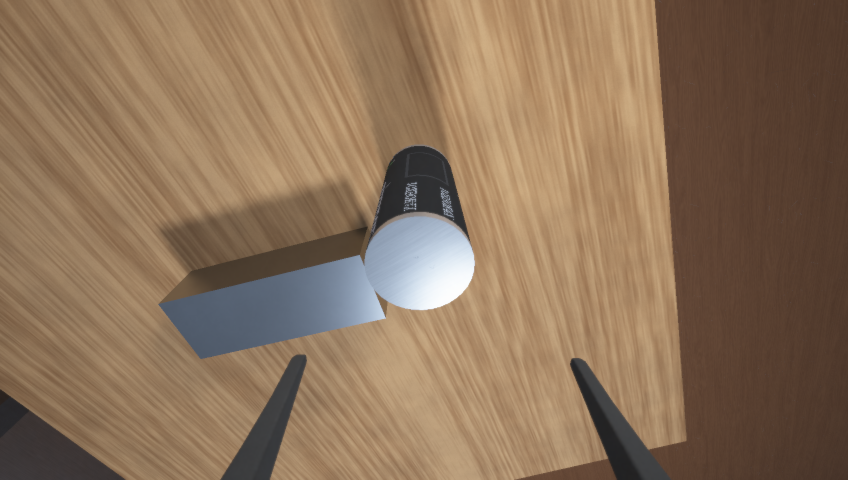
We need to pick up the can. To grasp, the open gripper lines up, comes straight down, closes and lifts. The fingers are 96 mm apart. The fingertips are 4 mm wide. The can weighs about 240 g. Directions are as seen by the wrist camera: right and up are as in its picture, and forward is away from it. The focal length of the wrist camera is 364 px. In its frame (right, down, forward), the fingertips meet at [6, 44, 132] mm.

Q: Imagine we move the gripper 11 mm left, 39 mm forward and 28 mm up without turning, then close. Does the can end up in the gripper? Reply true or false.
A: false

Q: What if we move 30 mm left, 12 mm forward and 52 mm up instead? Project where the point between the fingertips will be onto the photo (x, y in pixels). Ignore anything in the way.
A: [363, 217]

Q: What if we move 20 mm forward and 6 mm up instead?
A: [437, 328]
